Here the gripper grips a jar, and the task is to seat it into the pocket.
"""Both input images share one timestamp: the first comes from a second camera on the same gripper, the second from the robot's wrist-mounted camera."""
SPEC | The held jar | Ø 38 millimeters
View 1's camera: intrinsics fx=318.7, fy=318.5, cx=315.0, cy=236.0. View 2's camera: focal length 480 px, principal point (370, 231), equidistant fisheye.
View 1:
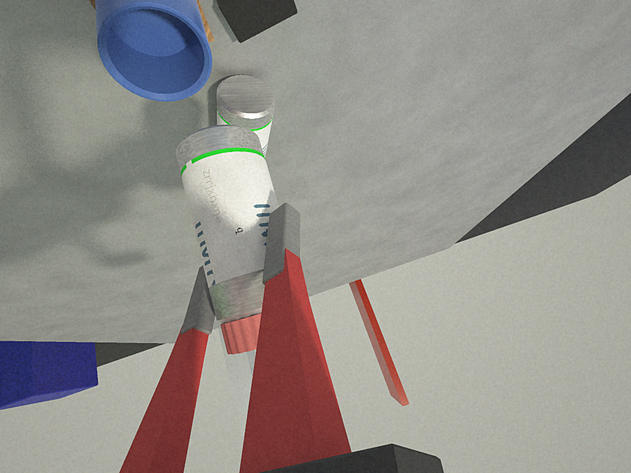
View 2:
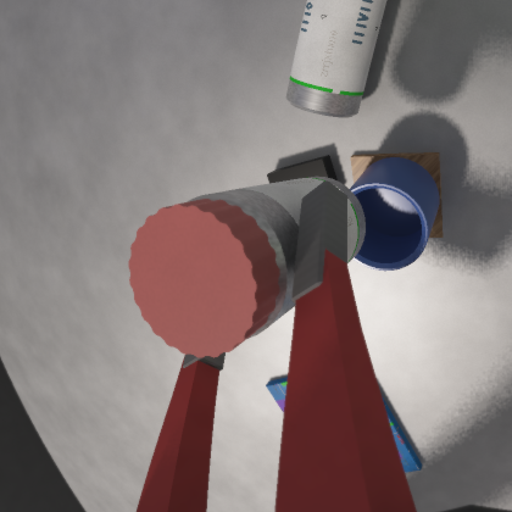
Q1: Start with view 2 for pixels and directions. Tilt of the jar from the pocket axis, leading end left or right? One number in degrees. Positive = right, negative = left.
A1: 0

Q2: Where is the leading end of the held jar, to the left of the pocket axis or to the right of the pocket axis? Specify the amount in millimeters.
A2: left, 14.7 mm

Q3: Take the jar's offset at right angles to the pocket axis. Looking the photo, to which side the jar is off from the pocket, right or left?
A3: Left

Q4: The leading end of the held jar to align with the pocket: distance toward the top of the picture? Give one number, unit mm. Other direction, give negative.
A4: -18.9

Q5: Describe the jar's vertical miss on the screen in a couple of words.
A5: Too far up

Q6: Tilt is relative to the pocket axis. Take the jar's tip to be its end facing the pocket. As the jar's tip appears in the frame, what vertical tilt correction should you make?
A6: Tip tilted up
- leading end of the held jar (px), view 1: (218, 145)
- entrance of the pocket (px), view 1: (159, 59)
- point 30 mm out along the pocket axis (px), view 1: (167, 104)
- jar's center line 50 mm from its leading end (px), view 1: (245, 247)
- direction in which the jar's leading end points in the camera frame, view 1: [-0.28, -0.95, 0.14]
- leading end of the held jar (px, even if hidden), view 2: (320, 224)
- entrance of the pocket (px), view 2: (379, 228)
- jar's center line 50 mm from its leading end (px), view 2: (264, 248)
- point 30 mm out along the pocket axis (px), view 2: (363, 259)
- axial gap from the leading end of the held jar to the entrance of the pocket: 39.4 mm
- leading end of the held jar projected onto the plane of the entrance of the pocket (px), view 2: (349, 188)
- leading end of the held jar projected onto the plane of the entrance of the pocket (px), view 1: (204, 88)

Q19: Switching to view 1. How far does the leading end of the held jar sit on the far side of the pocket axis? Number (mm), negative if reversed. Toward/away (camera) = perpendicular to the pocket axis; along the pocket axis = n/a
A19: 16.5

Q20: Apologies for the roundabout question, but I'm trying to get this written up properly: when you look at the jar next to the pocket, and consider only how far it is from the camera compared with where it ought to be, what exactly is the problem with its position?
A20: It's too far from the camera
